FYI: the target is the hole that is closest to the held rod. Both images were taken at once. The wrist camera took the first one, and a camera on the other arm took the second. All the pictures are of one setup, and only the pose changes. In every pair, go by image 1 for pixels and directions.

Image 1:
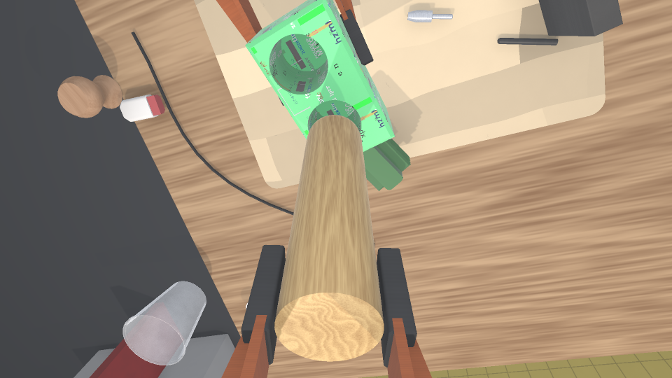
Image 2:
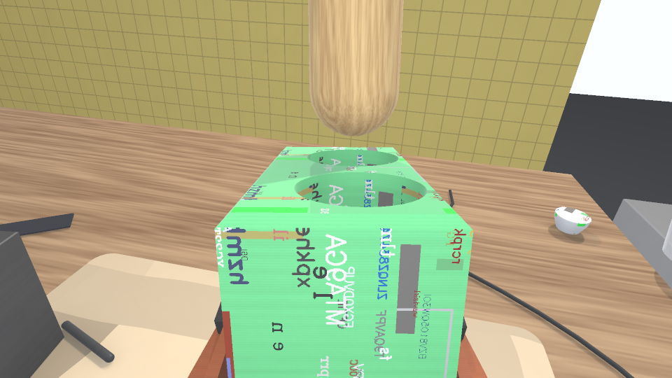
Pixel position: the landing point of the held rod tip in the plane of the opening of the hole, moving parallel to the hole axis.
(334, 126)

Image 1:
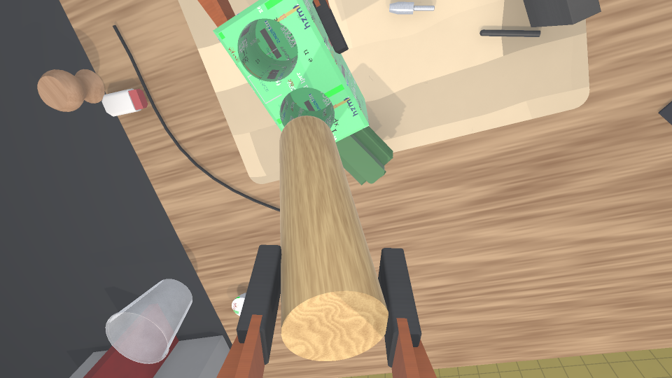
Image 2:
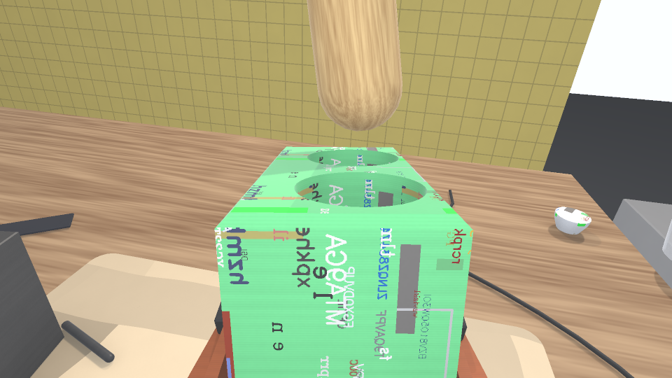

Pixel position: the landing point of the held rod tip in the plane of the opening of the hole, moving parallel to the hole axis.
(306, 126)

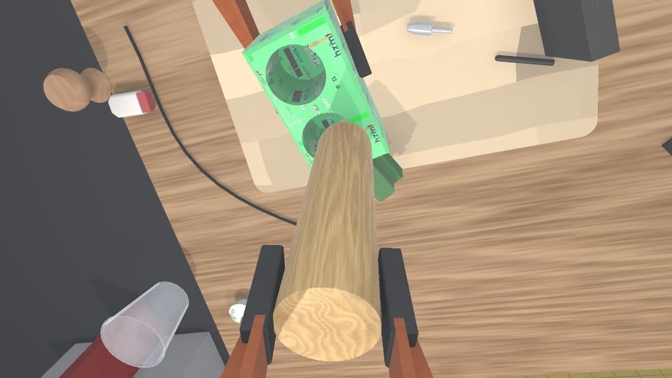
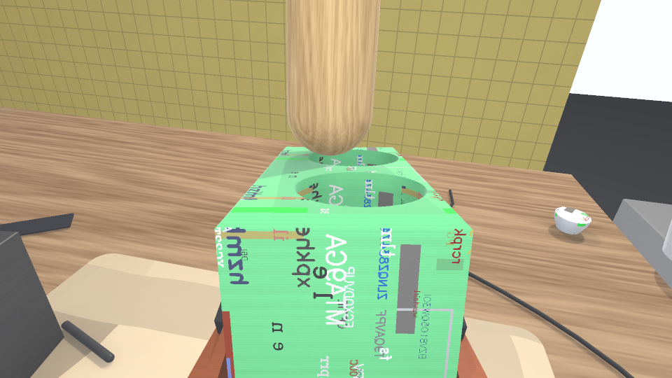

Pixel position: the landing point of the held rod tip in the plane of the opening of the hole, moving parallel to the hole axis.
(345, 138)

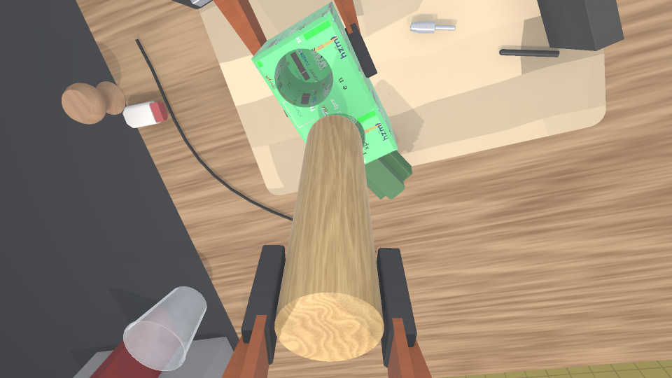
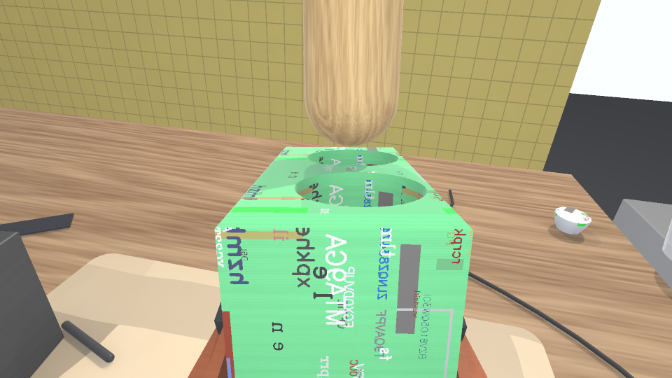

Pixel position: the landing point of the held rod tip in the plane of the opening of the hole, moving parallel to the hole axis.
(334, 127)

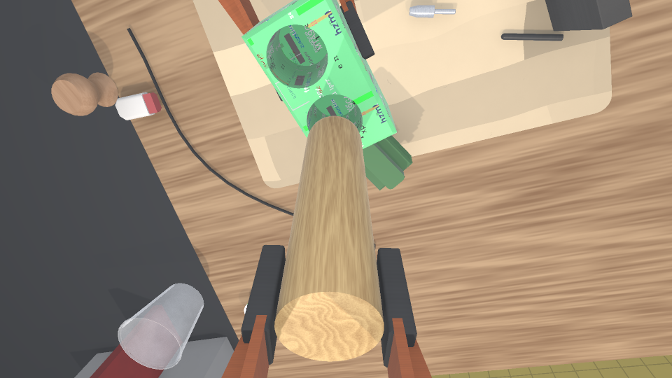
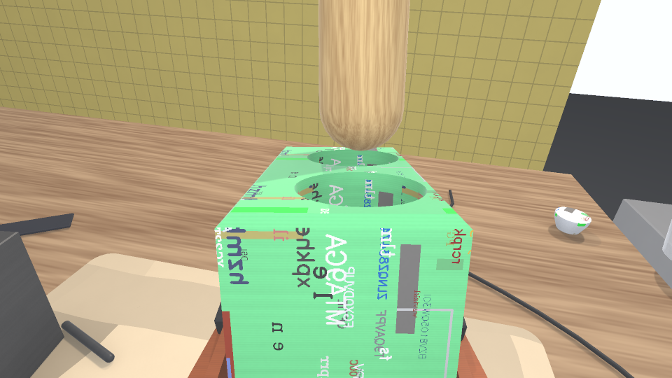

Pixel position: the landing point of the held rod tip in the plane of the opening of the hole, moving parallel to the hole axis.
(334, 131)

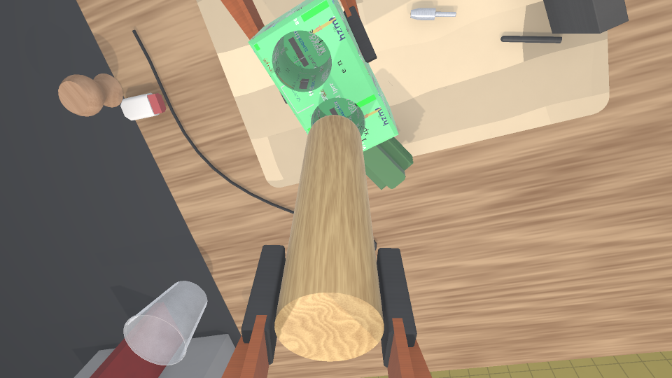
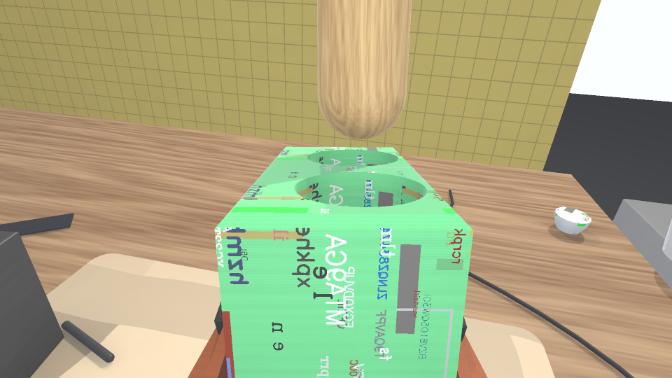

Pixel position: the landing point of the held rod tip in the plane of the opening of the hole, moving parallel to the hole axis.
(334, 127)
